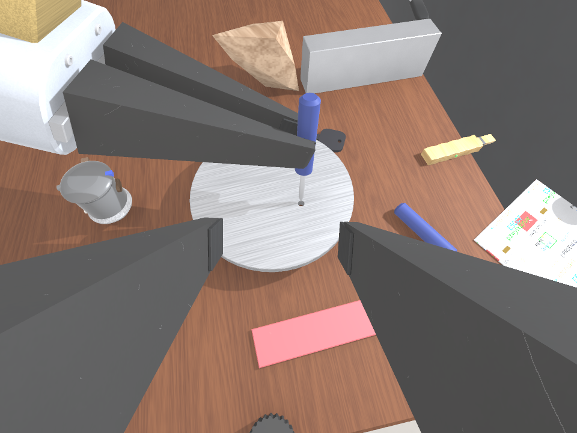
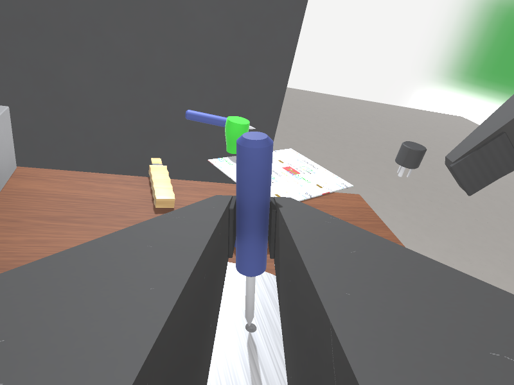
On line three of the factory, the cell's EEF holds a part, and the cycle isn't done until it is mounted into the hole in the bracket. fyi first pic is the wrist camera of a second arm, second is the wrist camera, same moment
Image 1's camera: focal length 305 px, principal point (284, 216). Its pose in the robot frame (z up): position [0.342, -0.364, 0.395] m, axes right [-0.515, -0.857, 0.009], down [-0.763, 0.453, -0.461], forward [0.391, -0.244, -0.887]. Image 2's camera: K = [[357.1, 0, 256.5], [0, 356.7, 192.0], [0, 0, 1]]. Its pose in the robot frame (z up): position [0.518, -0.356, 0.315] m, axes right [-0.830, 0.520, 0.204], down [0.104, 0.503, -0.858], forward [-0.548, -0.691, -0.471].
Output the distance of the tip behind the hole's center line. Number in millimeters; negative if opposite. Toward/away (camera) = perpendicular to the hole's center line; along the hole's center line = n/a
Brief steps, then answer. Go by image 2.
Image 2: tip at (249, 325), hole at (250, 327)
Image 1: tip at (300, 201), hole at (301, 203)
Let g be the gap along the axis, d the offset away from image 2's camera, and s the offset to the right in image 2
s ≈ -1.0 mm
In image 2 it looks 0.5 mm out along the axis: 0.66 g + 0.75 d = 0.5
In image 1 it looks -0.5 mm across the axis (right is positive): 0.99 d - 0.1 s = -0.5
Solving: g = 1.4 mm, d = -0.6 mm
Answer: -0.6
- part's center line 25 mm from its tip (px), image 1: (302, 179)
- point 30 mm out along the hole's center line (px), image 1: (303, 182)
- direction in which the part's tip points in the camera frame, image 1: [-0.02, 0.61, 0.79]
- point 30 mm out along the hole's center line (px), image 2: (265, 278)
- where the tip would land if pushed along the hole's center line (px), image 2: (248, 328)
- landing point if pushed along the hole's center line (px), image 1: (300, 202)
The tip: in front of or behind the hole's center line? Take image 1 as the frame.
behind
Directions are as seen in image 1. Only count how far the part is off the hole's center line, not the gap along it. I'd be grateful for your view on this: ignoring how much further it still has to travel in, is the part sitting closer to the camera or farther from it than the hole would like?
farther
